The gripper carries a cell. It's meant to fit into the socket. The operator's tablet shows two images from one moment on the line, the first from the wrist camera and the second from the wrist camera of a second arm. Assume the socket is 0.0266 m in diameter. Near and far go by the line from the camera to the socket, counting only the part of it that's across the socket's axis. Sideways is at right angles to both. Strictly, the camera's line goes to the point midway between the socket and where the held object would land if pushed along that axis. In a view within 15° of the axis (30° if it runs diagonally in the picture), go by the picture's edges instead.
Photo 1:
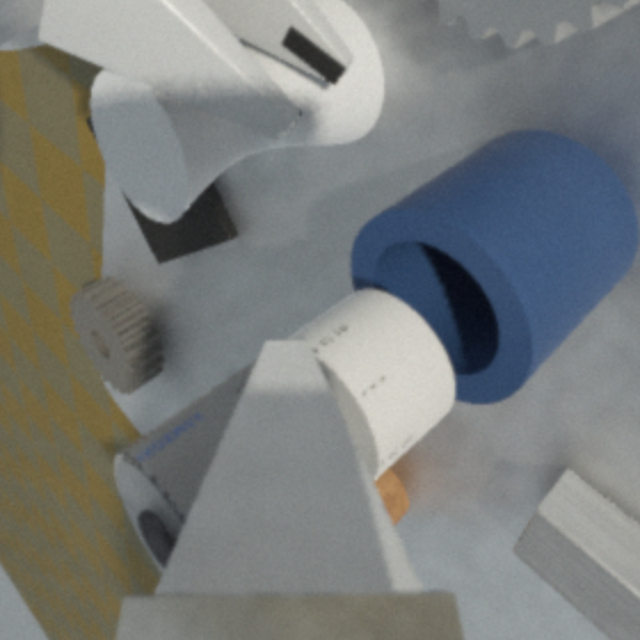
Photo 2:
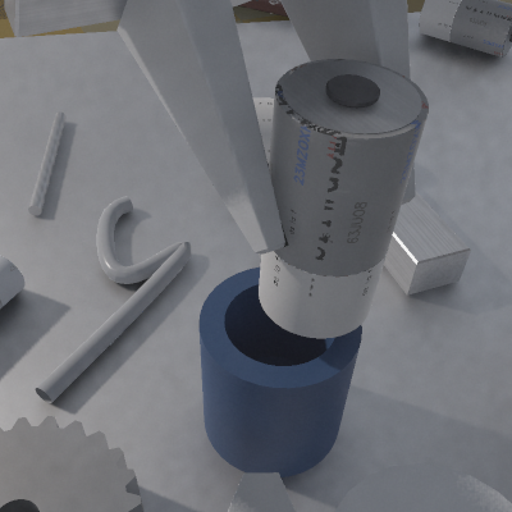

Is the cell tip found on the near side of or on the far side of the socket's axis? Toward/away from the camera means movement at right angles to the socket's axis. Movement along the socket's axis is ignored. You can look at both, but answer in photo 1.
Far side

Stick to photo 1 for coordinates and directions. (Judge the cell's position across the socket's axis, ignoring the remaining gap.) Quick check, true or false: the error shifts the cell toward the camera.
False

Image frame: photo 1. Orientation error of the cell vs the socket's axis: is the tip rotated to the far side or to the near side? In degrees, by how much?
Near side, 1°

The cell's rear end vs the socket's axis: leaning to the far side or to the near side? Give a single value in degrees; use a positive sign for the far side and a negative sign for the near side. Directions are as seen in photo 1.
1
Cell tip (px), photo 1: [395, 353]
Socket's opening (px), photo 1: [432, 308]
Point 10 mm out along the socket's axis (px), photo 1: [397, 337]
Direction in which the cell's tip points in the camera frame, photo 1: [0.73, -0.36, 0.58]
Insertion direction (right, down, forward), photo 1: [0.71, -0.37, 0.60]
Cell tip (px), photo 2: [314, 295]
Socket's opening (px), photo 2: [280, 321]
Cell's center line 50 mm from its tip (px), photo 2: [352, 94]
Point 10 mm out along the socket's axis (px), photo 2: [283, 291]
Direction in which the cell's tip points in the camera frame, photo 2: [-0.06, 0.66, 0.75]
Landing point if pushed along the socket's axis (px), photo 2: [311, 315]
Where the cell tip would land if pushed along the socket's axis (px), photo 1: [419, 333]

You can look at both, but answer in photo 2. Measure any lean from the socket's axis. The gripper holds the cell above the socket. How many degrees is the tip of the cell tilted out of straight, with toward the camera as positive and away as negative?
-2°

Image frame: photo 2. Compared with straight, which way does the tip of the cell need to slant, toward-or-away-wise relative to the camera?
Toward the camera
